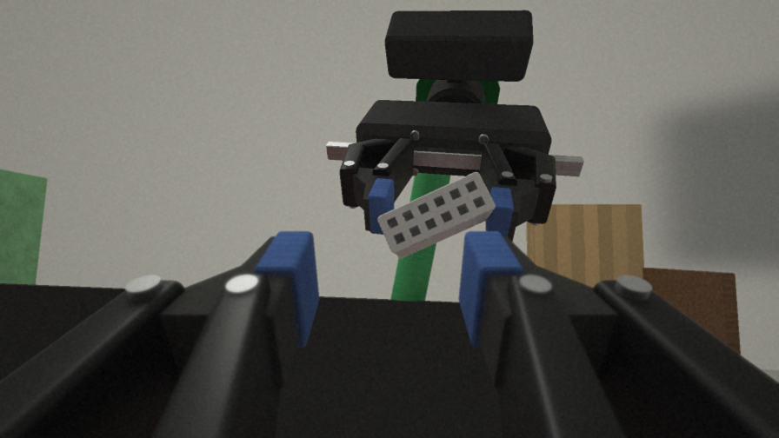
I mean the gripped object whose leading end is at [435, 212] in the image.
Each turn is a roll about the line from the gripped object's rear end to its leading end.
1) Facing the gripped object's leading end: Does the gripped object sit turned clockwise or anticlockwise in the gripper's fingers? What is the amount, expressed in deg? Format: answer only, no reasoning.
30° anticlockwise

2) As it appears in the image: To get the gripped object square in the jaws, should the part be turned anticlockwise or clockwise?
Clockwise

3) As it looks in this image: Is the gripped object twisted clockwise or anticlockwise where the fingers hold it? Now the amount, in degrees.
30° anticlockwise

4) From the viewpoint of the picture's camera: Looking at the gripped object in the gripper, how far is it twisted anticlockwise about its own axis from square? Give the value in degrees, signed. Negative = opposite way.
30

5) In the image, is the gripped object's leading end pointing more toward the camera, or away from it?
Toward
